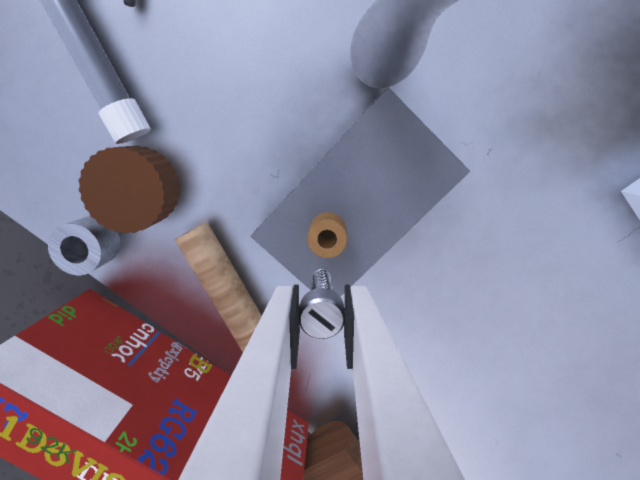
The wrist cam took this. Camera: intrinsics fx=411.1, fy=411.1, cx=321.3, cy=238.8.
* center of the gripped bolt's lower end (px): (321, 277)
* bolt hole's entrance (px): (327, 239)
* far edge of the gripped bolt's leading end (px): (320, 286)
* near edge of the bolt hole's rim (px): (328, 229)
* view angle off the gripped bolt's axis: 26°
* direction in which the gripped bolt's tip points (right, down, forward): [0.00, -0.35, 0.94]
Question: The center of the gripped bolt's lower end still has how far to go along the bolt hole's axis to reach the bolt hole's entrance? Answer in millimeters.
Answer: Hard to tell from nearly end-on: probably 18 to 33 mm. A look from the side would settle it.
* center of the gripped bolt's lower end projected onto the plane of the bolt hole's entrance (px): (324, 256)
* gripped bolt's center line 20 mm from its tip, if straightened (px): (318, 305)
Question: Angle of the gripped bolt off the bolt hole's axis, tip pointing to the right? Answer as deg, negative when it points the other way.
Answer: -3
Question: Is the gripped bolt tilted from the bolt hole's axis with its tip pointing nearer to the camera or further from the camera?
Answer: nearer
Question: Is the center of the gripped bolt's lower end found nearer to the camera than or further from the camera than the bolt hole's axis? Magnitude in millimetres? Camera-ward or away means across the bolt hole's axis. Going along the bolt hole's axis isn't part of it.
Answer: further, 6.2 mm
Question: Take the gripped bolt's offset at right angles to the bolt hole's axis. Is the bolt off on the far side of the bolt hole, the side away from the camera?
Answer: Yes
